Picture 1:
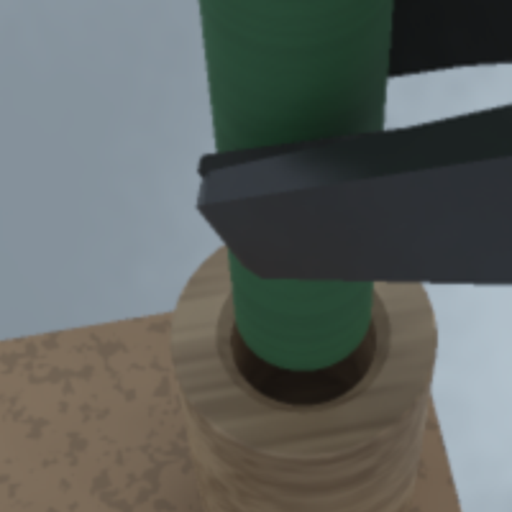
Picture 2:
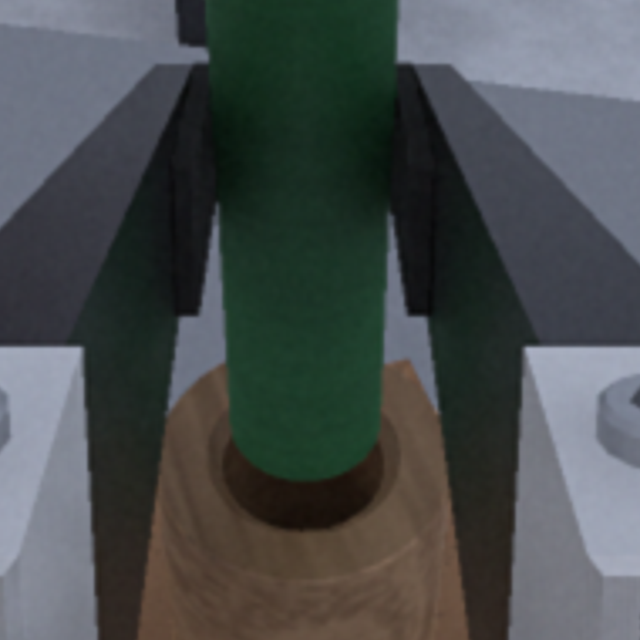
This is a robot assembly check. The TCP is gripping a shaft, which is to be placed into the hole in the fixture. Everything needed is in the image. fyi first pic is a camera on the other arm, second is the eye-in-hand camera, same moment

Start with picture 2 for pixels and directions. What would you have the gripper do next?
It's lined up and straight, so slide it straight in.

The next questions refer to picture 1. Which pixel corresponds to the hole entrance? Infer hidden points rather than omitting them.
(303, 332)

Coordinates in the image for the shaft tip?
(302, 308)

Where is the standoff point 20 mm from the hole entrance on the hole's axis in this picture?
(301, 263)

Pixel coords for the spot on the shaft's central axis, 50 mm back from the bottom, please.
(298, 91)

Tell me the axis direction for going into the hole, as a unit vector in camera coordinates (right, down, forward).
[0.04, 0.49, 0.87]

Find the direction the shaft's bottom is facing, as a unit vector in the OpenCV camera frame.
[0.04, 0.49, 0.87]

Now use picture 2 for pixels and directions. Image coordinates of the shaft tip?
(305, 418)

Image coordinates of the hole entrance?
(303, 452)

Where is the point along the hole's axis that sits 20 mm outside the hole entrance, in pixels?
(303, 350)

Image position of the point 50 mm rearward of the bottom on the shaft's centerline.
(302, 117)

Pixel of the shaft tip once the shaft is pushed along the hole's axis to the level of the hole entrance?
(305, 452)

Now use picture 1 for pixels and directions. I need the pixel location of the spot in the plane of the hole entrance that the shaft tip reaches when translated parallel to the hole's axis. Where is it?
(303, 331)

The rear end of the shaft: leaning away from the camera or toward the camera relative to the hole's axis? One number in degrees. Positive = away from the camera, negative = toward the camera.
0
